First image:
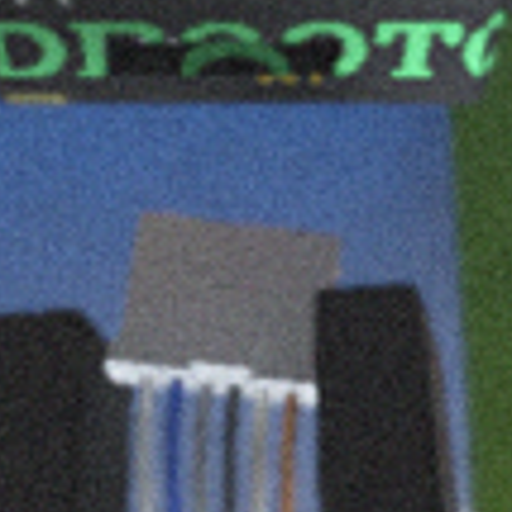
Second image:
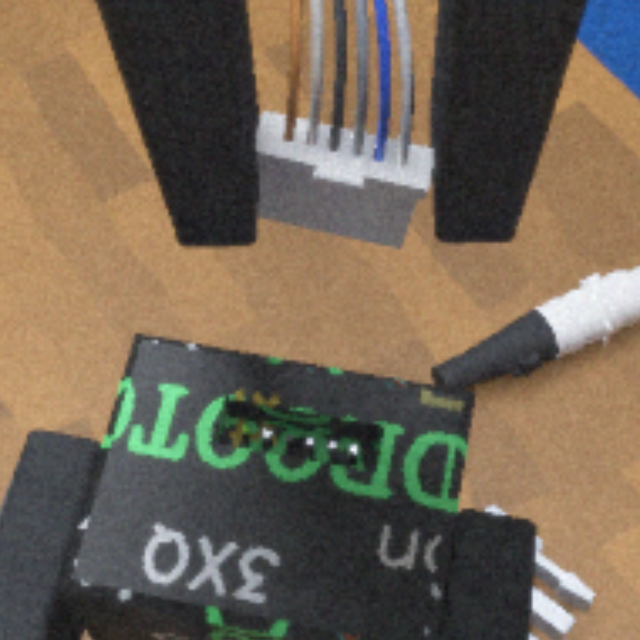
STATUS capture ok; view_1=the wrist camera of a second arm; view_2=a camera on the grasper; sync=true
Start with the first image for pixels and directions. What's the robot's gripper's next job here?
Tilt the held plug's back end 7° right, pivoting on its leading end. Move the held plug 1.8 mm left and 26.3 mm closer to the camera. Then push it straight in.
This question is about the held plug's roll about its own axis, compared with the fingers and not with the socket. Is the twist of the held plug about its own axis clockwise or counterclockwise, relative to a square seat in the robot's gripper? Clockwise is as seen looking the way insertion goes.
Clockwise
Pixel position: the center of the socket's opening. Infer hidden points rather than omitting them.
x=220, y=58
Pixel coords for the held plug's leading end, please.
x=241, y=233
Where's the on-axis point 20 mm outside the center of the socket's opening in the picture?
x=219, y=294
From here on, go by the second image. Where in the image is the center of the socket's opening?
x=299, y=434
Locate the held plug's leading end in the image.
x=330, y=216
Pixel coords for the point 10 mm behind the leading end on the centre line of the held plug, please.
x=340, y=170
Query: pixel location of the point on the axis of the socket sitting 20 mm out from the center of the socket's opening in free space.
x=291, y=359
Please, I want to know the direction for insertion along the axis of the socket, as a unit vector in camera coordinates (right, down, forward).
[0.01, 0.48, 0.88]
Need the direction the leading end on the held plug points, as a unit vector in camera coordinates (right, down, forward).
[-0.12, 0.47, 0.87]
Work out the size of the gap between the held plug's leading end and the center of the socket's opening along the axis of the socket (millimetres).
3.5 mm
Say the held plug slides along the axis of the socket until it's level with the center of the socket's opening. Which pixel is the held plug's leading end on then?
x=330, y=231
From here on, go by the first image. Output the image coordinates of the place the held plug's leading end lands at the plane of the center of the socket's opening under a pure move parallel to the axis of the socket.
x=241, y=197
